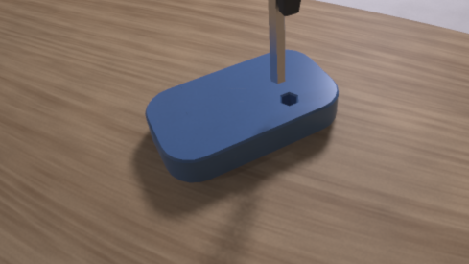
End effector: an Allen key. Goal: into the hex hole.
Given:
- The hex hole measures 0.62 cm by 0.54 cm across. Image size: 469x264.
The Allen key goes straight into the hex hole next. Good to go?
No. Twist the Allen key 3.3° anticlockwise, as seen from its back end. Shift the Allen key 4 mm to the right and 2 mm further from the camera. Then slide it straight in.
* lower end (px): (278, 79)
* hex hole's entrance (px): (289, 98)
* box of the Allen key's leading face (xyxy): [270, 74, 285, 84]
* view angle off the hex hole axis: 47.8°
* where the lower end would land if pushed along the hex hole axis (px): (278, 103)
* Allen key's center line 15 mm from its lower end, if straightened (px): (277, 41)
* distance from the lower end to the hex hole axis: 4 mm
